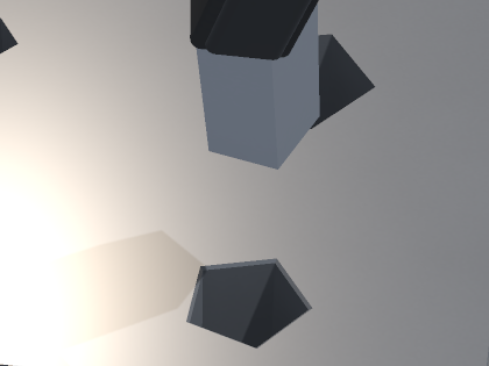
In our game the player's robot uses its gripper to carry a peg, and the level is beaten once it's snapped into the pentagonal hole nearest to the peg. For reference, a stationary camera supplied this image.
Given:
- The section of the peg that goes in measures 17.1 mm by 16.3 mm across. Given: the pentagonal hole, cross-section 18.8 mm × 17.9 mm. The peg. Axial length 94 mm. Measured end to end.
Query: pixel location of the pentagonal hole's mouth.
(246, 300)
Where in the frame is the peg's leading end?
(258, 117)
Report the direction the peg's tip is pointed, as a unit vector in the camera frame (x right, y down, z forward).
[-0.05, 0.47, 0.88]
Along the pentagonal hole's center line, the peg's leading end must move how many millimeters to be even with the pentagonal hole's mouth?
38.8 mm
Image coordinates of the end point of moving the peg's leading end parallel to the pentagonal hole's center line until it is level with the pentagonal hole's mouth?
(252, 301)
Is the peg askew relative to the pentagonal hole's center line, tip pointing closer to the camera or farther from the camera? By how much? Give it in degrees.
farther, 23°
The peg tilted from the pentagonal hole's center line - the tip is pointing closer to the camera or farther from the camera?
farther
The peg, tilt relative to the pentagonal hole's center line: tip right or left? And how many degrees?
right, 3°
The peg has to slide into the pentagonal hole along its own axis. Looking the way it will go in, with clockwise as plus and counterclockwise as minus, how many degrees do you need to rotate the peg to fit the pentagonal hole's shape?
+9°
